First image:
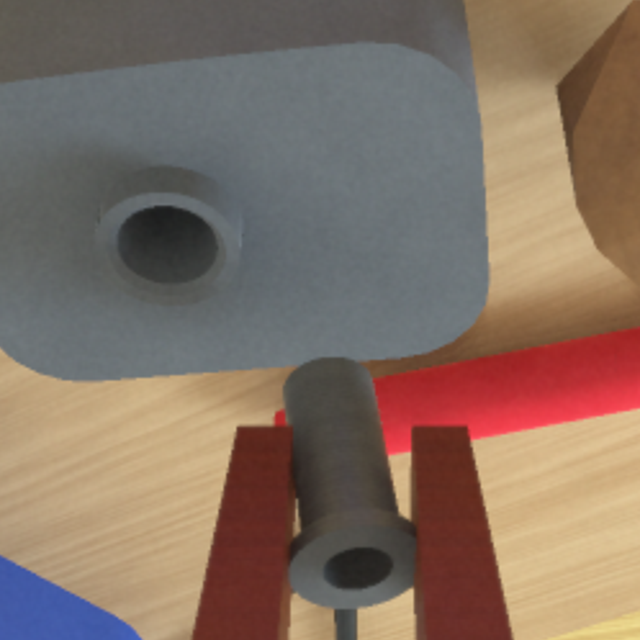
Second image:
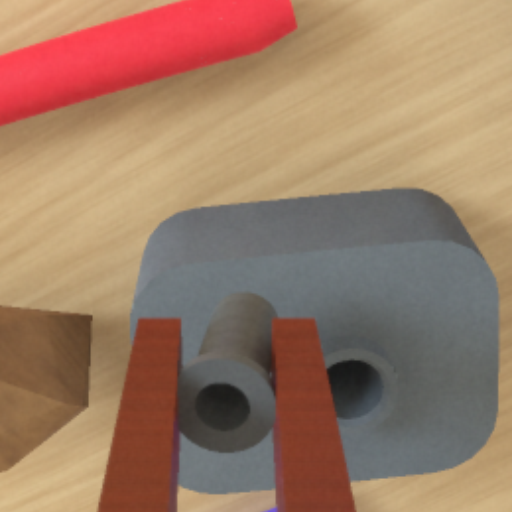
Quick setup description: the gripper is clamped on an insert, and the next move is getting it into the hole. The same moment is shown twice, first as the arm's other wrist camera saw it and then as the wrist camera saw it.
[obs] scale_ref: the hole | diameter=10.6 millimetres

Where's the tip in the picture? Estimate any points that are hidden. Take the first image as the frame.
(327, 389)
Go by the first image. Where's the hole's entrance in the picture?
(166, 251)
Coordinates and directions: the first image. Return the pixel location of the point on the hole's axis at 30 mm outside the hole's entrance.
(131, 473)
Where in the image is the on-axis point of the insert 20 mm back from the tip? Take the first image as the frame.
(352, 536)
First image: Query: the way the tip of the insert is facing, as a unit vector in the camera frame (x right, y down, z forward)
[-0.13, -0.71, 0.69]
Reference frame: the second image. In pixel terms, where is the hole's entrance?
(350, 392)
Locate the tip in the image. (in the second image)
(245, 323)
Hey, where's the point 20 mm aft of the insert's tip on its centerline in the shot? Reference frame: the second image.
(226, 391)
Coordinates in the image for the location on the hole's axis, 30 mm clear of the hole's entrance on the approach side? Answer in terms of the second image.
(375, 505)
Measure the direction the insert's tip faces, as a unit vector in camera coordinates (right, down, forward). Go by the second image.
[0.13, -0.39, 0.91]
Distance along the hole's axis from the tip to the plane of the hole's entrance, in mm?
6 mm
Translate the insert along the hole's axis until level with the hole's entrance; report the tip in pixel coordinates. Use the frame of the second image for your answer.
(244, 307)
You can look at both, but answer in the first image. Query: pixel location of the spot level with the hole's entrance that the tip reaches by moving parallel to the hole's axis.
(328, 352)
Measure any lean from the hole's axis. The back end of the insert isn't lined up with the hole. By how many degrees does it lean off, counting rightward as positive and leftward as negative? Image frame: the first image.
+7°
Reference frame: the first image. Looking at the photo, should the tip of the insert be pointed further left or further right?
It should be pointed further right.
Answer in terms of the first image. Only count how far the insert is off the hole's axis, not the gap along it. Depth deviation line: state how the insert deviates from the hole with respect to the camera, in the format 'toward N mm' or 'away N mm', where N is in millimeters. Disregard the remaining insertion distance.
away 13 mm
